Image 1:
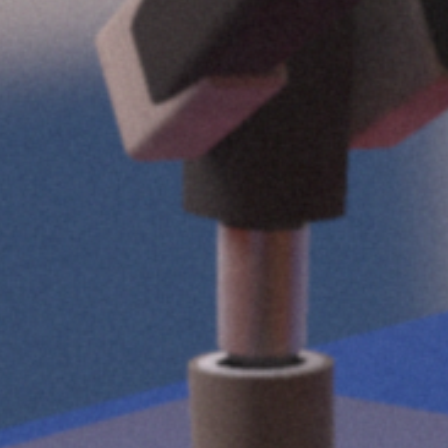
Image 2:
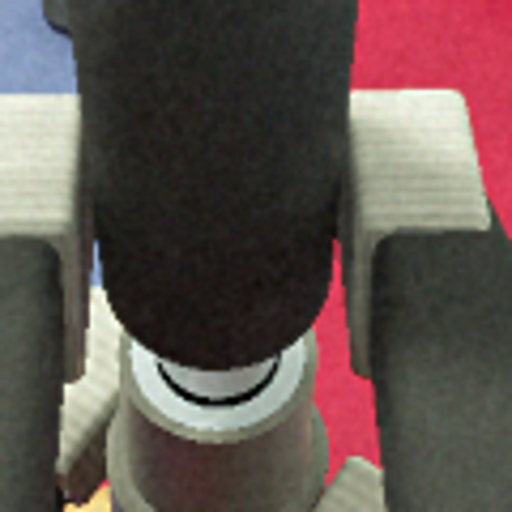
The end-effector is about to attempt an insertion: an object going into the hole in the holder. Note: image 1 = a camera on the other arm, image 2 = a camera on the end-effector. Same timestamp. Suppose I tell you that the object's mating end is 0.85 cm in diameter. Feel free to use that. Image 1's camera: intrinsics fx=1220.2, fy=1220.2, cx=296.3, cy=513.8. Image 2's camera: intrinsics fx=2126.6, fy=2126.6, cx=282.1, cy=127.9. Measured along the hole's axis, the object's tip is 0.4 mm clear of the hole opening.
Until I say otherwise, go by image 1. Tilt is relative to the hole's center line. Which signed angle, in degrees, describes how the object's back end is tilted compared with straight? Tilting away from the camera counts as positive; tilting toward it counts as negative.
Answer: -5°
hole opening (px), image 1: [261, 361]
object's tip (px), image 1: [261, 357]
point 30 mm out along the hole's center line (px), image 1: [252, 27]
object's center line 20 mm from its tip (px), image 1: [266, 141]
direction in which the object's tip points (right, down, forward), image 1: [-0.03, 0.92, 0.39]
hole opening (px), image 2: [218, 352]
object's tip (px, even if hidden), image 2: [217, 348]
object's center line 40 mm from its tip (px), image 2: [214, 55]
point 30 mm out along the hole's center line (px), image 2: [219, 107]
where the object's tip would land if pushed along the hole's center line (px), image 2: [217, 351]
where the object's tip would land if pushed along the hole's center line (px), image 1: [261, 361]
